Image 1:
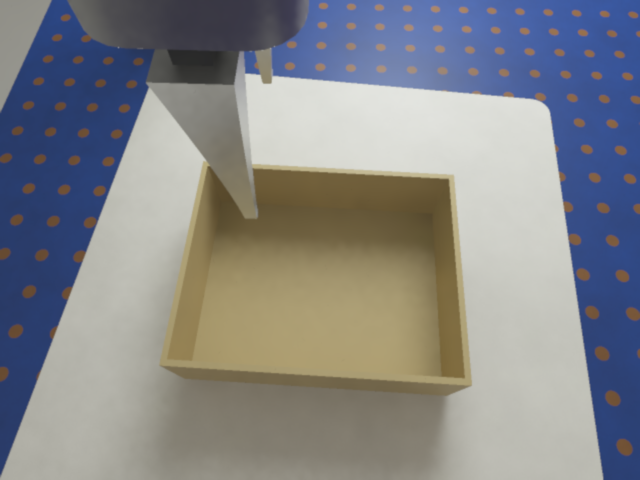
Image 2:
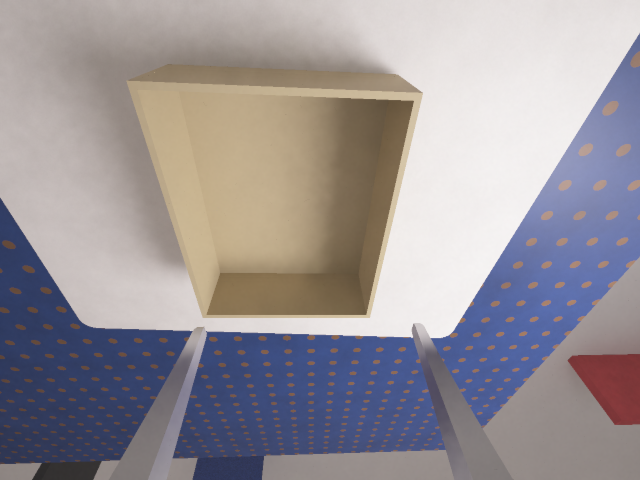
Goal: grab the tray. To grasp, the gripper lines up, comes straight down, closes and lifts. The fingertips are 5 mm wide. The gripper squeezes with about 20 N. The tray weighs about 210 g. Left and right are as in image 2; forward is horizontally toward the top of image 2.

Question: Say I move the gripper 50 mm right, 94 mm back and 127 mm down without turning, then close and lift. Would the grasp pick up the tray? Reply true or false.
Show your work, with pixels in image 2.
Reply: Open fingertips: [323, 271] and [408, 270]
Their height above the table: 32 mm
Way in: clear.
The fingers overlap it by 25 mm from their tips.
Width at the pads: 3 mm
Once gripped, the pads press on it head-on.
Weight: about 210 g
Center of mass: [287, 206], 96 mm horizontally from the middle of where it's gripped
The pads can hold that.
Answer: true
